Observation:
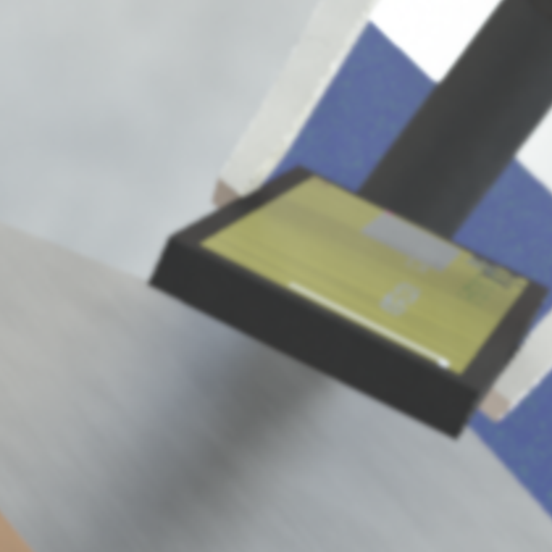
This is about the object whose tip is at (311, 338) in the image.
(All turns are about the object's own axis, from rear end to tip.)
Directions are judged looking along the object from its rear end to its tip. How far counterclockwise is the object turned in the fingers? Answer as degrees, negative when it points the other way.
-11

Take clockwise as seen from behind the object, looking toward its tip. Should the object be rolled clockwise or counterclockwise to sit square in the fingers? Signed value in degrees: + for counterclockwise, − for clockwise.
+11

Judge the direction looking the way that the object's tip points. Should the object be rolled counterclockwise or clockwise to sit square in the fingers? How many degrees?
counterclockwise, 11°
